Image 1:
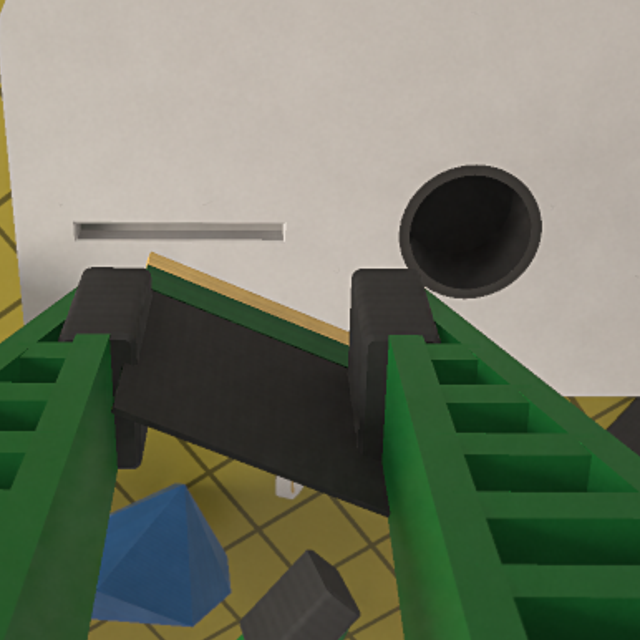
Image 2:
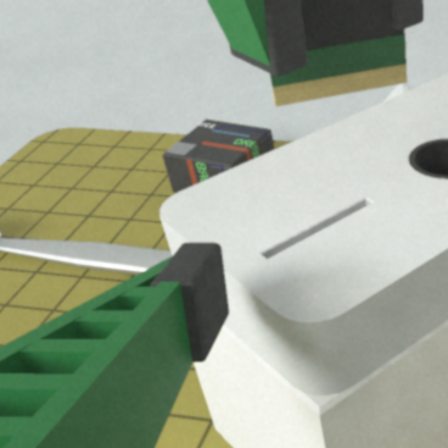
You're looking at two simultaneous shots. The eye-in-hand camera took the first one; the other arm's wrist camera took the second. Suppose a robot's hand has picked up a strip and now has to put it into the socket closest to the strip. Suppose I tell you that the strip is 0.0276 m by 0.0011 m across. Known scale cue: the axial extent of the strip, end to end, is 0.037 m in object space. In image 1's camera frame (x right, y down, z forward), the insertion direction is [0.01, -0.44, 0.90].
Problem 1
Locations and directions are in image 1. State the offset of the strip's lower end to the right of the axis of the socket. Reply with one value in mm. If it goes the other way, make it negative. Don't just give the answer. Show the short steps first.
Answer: Leading end at [257, 298], socket at [179, 232]
Gap along the axis ≈ 26.4 mm
Pushed straight in, it lands at [258, 222]
Its miss has a component of 77.4 px right
Scale that way ≈ 7.19 px/mm
Offset = 77.4 / 7.19 = 10.8 mm
Answer: +10.8
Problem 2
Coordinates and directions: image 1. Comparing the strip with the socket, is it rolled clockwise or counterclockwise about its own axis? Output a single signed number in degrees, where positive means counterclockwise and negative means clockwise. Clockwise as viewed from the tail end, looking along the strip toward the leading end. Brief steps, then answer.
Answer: Across its leading end, its midline runs from [150, 255] to [360, 340]
Matched to the socket, that would run from [142, 298] to [371, 299]
So it's rolled about 24° clockwise
Answer: -24
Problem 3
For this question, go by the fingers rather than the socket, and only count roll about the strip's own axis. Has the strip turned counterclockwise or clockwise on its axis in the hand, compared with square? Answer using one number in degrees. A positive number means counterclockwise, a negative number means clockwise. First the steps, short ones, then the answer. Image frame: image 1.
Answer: Across its leading end, its midline runs from [150, 255] to [360, 340]
Square in the fingers, that would run from [142, 298] to [371, 299]
So it's rolled about 24° clockwise
Answer: -24
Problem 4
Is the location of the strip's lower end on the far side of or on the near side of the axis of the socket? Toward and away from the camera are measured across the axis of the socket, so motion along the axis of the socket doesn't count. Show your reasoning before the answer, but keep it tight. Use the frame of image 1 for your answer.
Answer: Image 1: leading end at [257, 298], socket at [179, 232]
Image 2: leading end at [342, 93], socket at [319, 226]
Let g be the gap along the axis, d the offset away from image 1's camera, and s the offset to the right in image 1
s ≈ 10.8 mm
In image 1 it looks 6.0 mm out along the axis: 0.36 g + 0.93 d - 0.08 s = 6.0
In image 2 it looks 25.9 mm out along the axis: 0.82 g - 0.5 d + 0.26 s = 25.9
Solving: g = 26.4 mm, d = -2.8 mm
Answer: Near side
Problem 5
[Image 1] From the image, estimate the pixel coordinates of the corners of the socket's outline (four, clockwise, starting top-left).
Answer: [75, 223], [283, 224], [283, 240], [76, 240]
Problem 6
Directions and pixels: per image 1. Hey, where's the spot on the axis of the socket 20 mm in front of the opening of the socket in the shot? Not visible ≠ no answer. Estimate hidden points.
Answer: [169, 289]
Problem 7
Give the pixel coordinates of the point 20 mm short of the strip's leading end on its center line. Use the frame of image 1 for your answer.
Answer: [255, 376]
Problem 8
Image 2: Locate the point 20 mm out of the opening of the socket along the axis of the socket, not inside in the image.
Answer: [307, 143]
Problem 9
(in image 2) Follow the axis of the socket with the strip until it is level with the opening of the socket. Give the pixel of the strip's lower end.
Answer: [353, 203]
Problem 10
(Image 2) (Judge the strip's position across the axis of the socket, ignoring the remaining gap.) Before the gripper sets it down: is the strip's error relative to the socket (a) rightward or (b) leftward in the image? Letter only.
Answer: a
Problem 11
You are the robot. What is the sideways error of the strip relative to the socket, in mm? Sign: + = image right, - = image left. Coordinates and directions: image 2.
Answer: +8.1 mm
